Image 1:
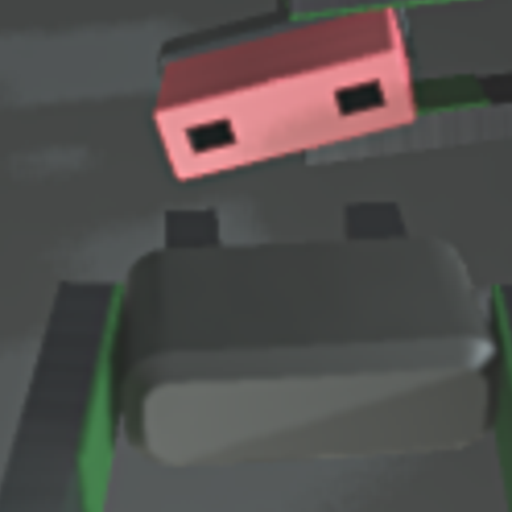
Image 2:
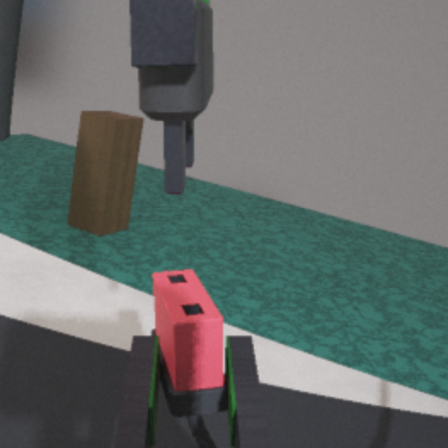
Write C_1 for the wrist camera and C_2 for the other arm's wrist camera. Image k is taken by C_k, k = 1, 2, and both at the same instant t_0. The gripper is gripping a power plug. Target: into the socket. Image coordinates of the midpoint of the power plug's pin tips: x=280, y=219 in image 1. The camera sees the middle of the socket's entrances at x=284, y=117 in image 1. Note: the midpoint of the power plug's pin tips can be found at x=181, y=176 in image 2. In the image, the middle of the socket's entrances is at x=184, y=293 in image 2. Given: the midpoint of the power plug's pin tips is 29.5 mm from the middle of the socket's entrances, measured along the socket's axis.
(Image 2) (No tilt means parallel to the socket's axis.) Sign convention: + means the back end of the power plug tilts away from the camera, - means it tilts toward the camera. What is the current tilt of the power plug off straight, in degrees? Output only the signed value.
-6
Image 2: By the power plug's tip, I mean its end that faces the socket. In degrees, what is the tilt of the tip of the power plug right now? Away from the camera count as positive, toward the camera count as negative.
+6°
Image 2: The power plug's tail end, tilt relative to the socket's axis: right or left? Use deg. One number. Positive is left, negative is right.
-1
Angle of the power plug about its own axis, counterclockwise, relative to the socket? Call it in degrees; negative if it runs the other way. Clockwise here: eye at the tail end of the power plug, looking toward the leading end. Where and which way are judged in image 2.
-16
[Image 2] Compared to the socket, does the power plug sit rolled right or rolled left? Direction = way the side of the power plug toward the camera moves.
Left
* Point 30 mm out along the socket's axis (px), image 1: x=280, y=221
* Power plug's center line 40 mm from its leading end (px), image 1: x=316, y=408
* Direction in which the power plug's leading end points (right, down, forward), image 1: [-0.10, -0.28, 0.95]
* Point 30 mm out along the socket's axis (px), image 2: x=180, y=174
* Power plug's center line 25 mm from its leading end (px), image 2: x=179, y=71
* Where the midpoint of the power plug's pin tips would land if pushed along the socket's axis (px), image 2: x=184, y=293
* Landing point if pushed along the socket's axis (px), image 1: x=285, y=117
